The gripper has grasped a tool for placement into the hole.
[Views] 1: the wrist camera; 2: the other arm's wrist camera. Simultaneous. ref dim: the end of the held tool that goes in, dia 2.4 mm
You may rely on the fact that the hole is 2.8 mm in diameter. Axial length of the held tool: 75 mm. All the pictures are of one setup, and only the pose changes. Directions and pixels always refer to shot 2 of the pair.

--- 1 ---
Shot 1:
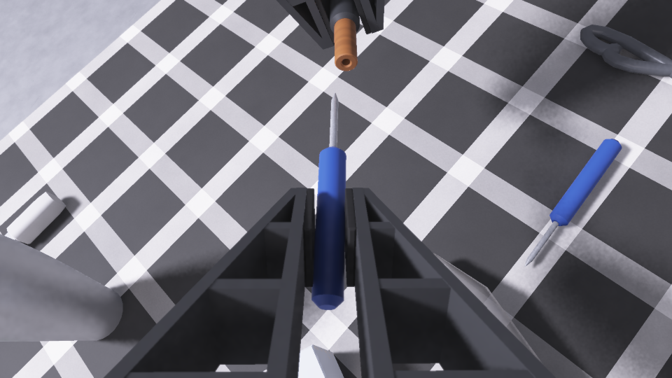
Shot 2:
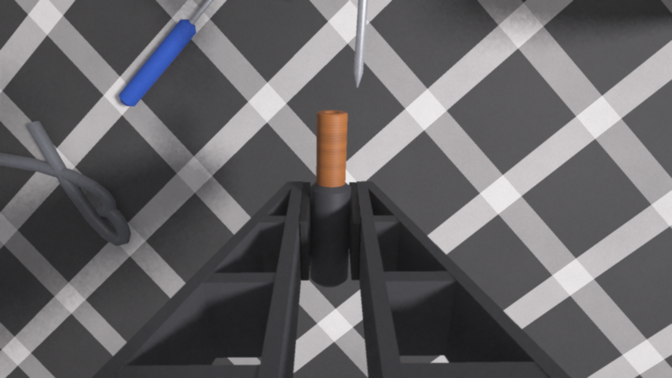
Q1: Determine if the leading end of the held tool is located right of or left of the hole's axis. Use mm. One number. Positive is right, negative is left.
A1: 6.2
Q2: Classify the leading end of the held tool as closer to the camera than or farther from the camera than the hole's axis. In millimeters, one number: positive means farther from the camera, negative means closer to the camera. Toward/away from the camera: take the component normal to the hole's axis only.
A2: 6.6
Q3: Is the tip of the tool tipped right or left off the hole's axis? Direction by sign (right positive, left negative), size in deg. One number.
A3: -2
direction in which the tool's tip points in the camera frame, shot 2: [-0.05, 0.94, 0.33]

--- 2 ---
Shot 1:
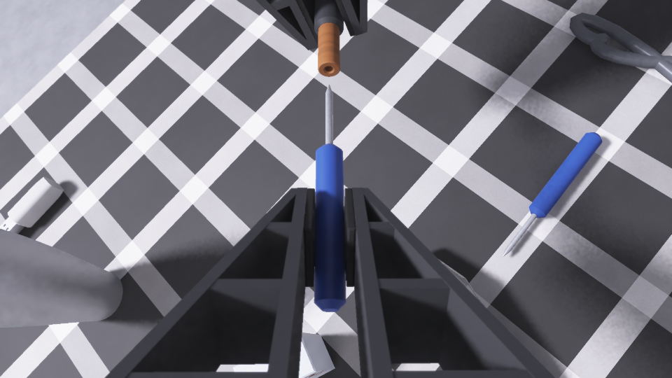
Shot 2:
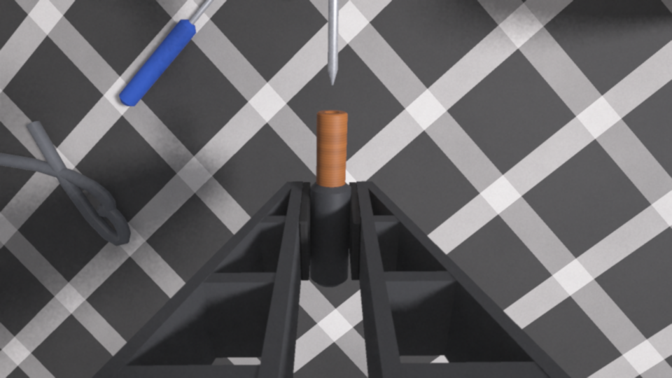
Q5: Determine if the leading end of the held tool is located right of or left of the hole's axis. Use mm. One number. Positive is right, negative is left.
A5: -0.1
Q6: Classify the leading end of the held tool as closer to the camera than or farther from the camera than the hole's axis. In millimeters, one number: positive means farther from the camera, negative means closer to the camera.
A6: 0.0
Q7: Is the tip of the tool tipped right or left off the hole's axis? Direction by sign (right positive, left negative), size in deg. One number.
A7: 0
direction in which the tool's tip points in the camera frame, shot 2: [-0.02, 0.95, 0.32]

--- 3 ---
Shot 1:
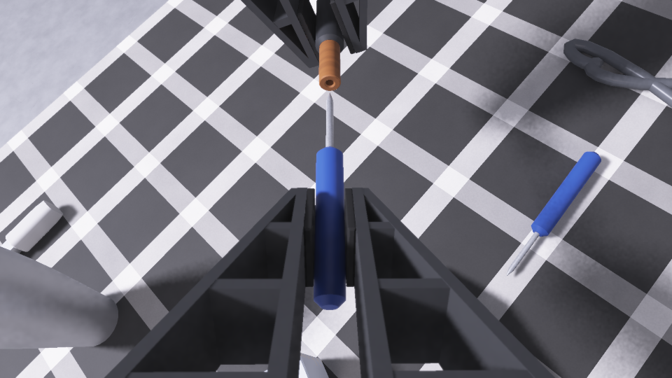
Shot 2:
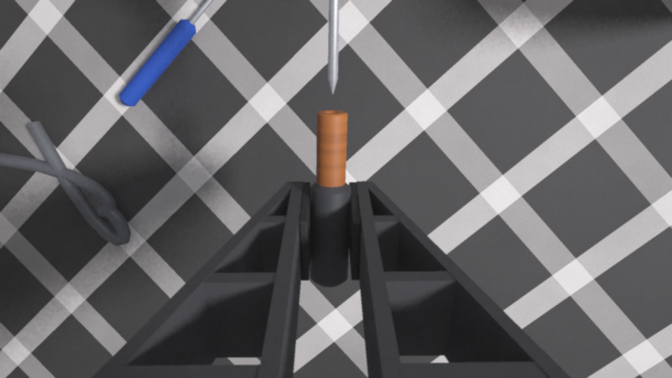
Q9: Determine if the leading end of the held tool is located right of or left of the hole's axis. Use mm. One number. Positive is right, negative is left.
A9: 0.0
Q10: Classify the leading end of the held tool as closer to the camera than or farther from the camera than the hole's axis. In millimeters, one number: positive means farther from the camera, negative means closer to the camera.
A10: 0.0
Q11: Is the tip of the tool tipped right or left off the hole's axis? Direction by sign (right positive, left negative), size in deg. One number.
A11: 0
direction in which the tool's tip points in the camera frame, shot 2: [-0.02, 0.95, 0.32]

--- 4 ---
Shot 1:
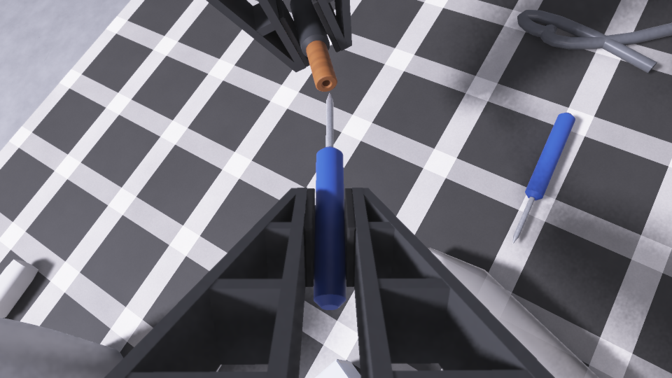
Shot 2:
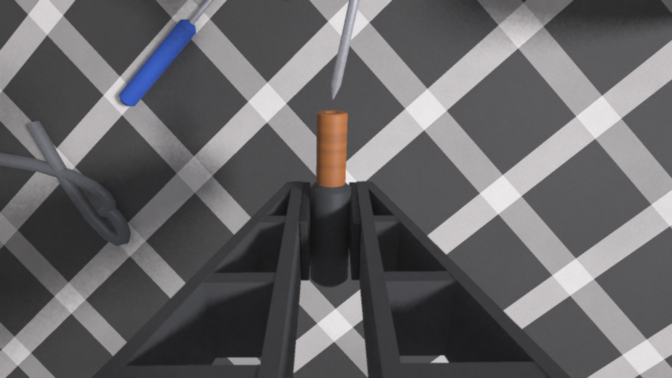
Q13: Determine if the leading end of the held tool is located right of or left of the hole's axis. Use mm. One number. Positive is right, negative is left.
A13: 0.1
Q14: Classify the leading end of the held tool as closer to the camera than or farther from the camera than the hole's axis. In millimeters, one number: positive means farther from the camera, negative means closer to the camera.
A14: 1.4
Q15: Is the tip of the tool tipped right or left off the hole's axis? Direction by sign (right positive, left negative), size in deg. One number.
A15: -11
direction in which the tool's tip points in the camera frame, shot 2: [-0.22, 0.90, 0.37]

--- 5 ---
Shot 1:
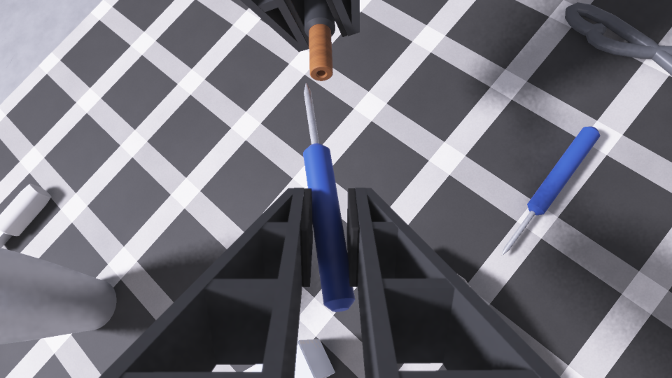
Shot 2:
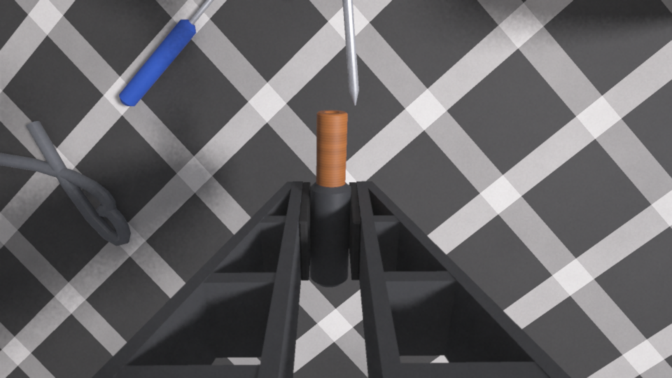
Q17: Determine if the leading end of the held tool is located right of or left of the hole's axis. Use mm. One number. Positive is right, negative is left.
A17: 5.6
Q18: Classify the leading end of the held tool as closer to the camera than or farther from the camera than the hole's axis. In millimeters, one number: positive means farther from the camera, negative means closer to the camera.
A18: 0.5
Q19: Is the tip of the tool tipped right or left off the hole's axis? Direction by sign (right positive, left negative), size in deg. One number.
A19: 6
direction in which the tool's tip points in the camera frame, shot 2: [0.08, 0.96, 0.28]
